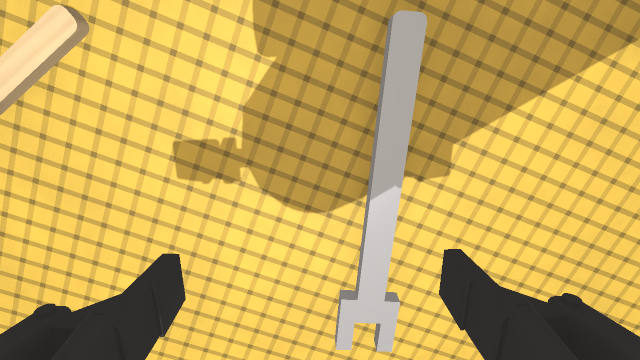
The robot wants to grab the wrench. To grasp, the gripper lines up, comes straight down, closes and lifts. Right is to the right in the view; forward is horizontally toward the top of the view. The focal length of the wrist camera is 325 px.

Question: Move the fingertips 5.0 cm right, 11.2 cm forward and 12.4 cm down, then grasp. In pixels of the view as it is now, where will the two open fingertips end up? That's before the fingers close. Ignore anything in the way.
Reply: (312, 14) and (462, 14)

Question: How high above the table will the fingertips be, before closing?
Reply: 0.8 cm

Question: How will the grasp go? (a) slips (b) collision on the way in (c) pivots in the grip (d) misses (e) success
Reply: c
